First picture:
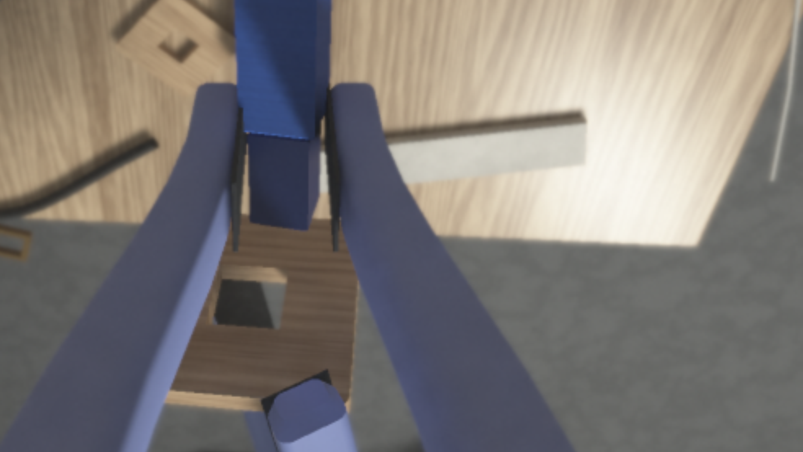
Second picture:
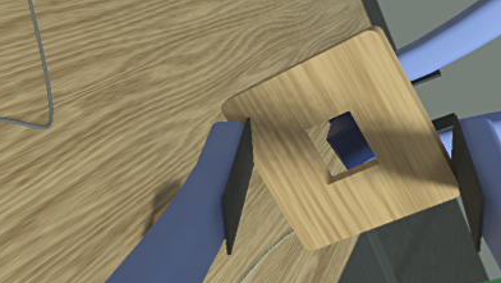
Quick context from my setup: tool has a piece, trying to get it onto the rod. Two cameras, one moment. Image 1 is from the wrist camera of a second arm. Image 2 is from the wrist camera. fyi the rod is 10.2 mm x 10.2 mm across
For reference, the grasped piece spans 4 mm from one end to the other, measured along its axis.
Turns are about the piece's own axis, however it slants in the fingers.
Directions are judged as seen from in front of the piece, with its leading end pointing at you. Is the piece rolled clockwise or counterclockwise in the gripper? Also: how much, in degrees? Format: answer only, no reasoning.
Clockwise, 29°
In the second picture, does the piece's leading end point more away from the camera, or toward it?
Away
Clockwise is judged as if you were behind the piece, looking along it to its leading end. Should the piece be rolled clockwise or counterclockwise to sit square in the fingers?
Clockwise
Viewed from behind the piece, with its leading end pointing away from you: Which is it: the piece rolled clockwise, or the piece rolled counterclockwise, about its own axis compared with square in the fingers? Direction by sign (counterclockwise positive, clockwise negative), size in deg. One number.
29
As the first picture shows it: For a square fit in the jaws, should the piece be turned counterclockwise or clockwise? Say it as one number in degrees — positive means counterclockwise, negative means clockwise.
29
